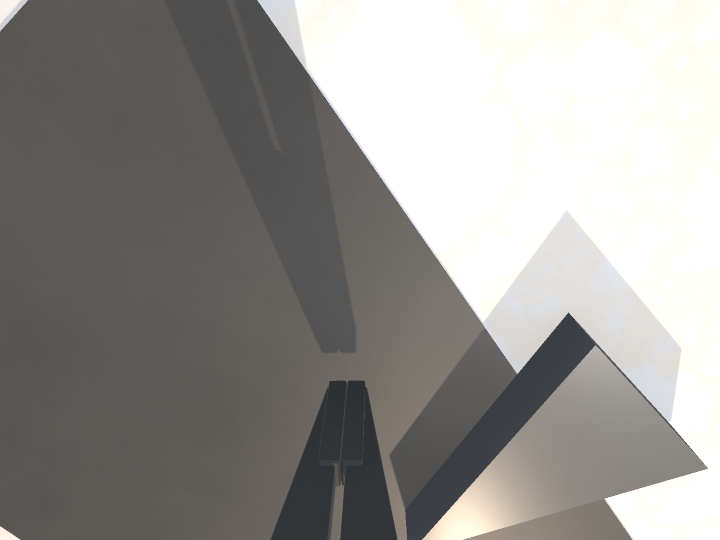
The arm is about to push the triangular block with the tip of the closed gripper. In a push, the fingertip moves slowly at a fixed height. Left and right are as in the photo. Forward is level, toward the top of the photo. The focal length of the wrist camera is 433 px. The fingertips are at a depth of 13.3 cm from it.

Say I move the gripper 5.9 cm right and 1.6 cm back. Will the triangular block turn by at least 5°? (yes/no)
no

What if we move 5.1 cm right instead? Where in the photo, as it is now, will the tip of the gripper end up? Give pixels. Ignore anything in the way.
(515, 394)

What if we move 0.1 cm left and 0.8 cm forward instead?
(342, 368)
